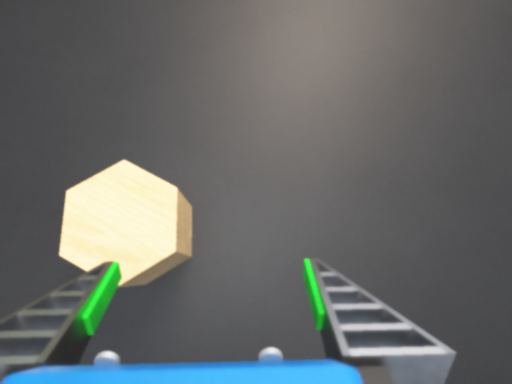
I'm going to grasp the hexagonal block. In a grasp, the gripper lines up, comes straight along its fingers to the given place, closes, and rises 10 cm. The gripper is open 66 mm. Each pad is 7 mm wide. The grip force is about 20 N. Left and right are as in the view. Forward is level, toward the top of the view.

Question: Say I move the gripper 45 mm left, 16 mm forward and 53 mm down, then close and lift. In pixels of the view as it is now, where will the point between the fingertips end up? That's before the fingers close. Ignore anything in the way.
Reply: (139, 239)

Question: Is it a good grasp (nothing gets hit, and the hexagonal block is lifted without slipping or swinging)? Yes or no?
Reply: Yes

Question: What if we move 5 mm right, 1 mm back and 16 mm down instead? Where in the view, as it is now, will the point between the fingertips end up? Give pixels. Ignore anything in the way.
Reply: (227, 270)

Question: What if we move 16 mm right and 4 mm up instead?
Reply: (258, 267)

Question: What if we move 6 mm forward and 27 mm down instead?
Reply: (219, 256)

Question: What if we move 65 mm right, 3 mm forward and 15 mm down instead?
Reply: (373, 260)

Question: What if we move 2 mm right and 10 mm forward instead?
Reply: (218, 239)

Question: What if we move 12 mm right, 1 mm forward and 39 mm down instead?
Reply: (246, 267)

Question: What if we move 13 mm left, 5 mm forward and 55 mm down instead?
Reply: (199, 259)

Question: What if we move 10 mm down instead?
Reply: (215, 268)
